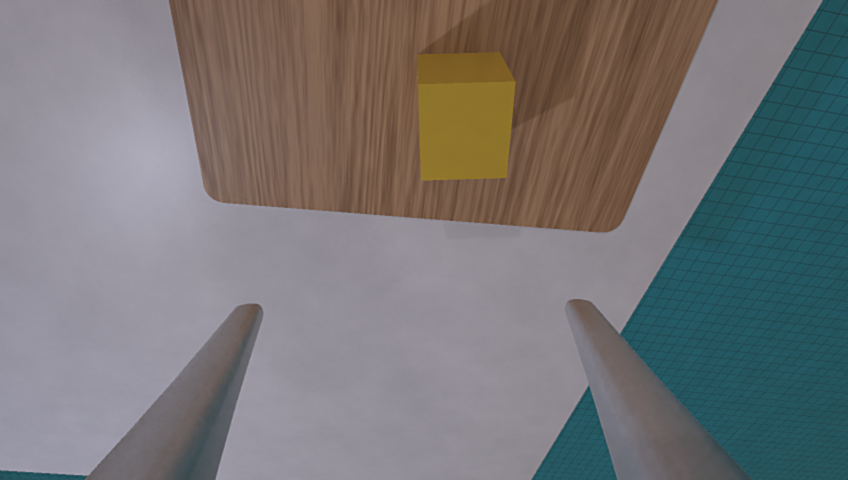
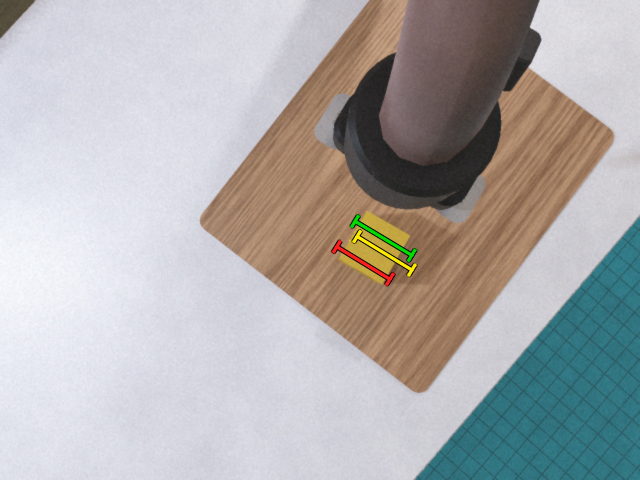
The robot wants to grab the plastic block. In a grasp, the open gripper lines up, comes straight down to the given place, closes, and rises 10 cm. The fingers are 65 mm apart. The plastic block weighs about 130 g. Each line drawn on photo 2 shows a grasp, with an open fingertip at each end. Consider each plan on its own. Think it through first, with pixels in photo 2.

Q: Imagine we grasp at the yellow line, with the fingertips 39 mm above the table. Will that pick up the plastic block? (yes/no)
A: Open fingertips: (357, 236) and (411, 270)
Way in: a finger hits the plastic block at (357, 233).
Answer: no

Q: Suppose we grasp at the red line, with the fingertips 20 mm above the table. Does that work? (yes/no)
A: Open fingertips: (336, 246) and (389, 279)
Way in: clear.
The fingers overlap it by 34 mm from their tips.
Width at the pads: 49 mm
Once gripped, the pads press on it head-on.
Weight: about 130 g
Center of mass: (372, 248), 18 mm horizontally from the middle of where it's gripped
The pads can hold that.
Answer: yes
